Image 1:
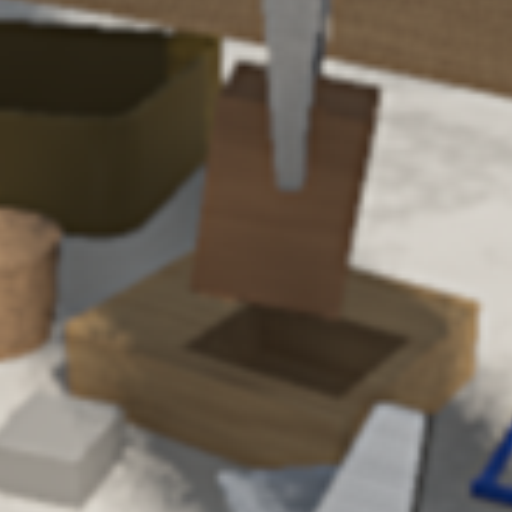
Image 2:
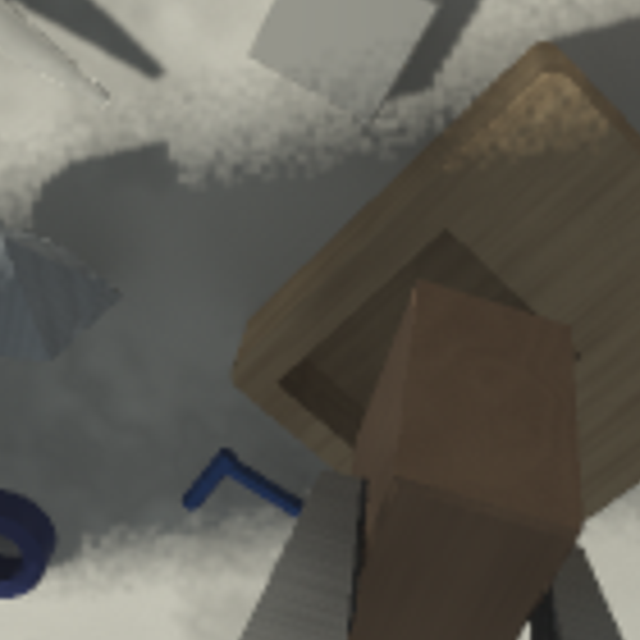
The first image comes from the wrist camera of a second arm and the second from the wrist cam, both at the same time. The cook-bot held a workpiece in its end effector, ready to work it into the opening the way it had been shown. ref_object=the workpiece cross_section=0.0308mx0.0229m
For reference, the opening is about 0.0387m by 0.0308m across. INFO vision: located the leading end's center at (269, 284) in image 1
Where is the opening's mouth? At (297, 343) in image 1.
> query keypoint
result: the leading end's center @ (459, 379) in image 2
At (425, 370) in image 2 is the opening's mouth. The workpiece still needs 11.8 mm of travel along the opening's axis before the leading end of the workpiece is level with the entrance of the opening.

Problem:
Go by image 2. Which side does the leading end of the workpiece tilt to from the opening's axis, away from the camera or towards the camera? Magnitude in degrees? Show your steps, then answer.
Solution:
Leading end at (459, 379)
30 mm back along its center line: (449, 517)
If it were straight, that would be at (460, 492)
The difference has a component of 26.5 px away from the camera
At about 6.34 px/mm, that's 26.5 / 6.34 = 4.2 mm
Its rear end leans asin(4.2 / 30) = 8° that way, so its leading end points towards the camera
Answer: 8° towards
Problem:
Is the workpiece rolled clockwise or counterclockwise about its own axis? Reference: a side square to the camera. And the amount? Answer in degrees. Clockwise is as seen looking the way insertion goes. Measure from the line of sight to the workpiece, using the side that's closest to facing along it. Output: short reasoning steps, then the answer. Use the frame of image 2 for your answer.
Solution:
Across its leading end, its midline runs from (392, 359) to (525, 399)
Square to the camera, that would run from (389, 375) to (529, 384)
So it's rolled about 16° clockwise
Answer: 16° clockwise
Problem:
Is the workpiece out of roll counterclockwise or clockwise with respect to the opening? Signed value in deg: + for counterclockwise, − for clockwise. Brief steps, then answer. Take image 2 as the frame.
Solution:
Across its leading end, its midline runs from (392, 359) to (525, 399)
Matched to the opening, that would run from (409, 337) to (506, 420)
So it's rolled about 27° counterclockwise
Answer: +27
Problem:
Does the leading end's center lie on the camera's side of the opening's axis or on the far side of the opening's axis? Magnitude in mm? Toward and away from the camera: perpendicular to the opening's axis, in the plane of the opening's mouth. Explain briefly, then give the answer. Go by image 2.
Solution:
Image 2: leading end at (459, 379), opening at (425, 370)
Image 1: leading end at (269, 284), opening at (297, 343)
Let g be the gap along the axis, d the offset away from image 2's camera, and s the offset to the right in image 2
s ≈ 5.2 mm
In image 2 it looks 1.3 mm out along the axis: 0.48 g + 0.88 d - 0.02 s = 1.3
In image 1 it looks 12.3 mm out along the axis: 0.88 g + 0.11 d + 0.46 s = 12.3
Solving: g = 11.9 mm, d = -4.9 mm
Answer: 4.9 mm to the camera's side
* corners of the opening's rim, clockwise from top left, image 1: (179, 348), (261, 294), (413, 338), (338, 400)
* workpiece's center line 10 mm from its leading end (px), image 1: (277, 241)
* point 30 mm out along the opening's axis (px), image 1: (299, 211)
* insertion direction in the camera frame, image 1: [-0.05, 0.88, 0.47]
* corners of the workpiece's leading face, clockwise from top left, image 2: (422, 282), (562, 325), (491, 467), (365, 429)
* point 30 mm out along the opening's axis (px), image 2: (421, 472)
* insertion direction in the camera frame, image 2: [0.09, -0.51, 0.86]
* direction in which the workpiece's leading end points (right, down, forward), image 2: [0.13, -0.62, 0.77]
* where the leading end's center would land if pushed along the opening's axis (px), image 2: (458, 344)
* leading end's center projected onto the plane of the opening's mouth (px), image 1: (269, 334)
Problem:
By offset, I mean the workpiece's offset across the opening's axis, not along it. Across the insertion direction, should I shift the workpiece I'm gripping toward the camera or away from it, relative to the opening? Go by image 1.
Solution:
I should shift it toward the camera.
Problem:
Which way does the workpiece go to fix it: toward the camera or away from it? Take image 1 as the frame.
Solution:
Toward the camera, 4.0 mm.
